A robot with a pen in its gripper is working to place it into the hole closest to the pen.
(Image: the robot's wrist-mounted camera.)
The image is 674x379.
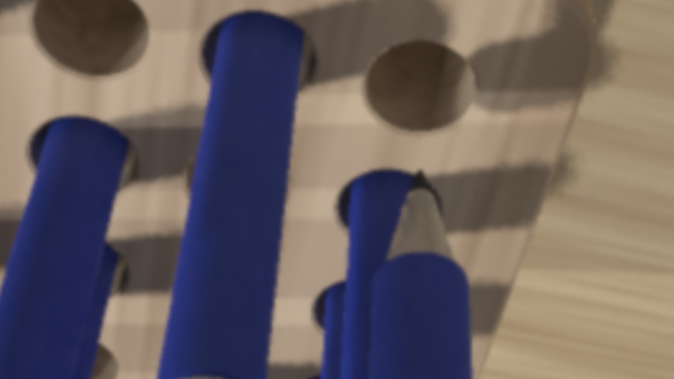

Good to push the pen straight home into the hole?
Yes. It's lined up and straight, so slide it straight in.
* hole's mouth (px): [420, 89]
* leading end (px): [420, 173]
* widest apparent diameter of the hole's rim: 111 px
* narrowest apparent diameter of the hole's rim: 91 px
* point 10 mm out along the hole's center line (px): [420, 142]
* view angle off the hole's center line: 36°
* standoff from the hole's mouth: 14.9 mm
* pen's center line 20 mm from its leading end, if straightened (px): [419, 300]
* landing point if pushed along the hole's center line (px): [420, 92]
